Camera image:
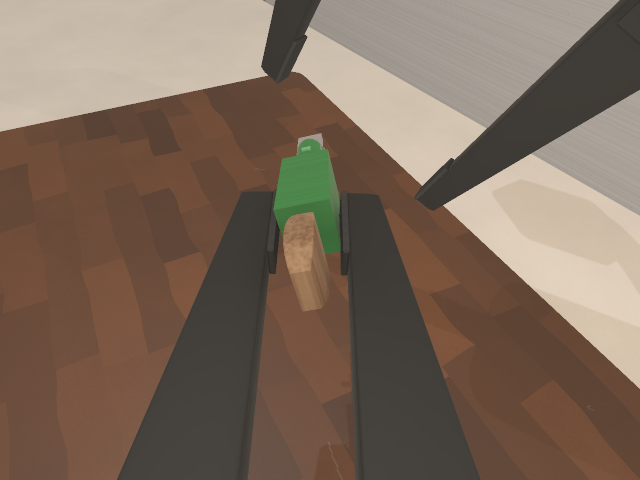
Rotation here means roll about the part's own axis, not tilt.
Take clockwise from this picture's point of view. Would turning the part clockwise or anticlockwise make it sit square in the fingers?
clockwise
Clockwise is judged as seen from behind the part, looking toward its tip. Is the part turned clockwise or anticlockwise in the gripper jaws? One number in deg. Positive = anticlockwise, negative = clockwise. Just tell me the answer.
+14
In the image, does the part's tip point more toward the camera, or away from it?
away
